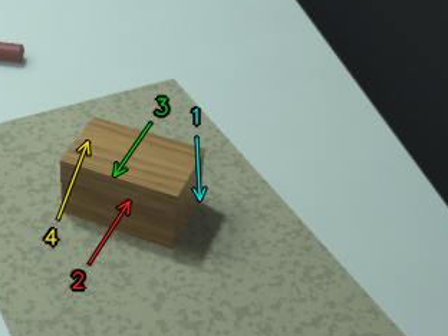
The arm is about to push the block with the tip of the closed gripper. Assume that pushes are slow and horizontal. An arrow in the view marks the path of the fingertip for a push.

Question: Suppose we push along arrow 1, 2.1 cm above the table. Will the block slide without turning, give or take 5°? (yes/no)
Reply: no

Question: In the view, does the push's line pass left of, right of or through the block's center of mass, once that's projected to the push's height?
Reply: Right of it

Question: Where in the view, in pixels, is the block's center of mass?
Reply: (132, 181)

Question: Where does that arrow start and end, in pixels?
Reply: From (196, 137) to (199, 199)
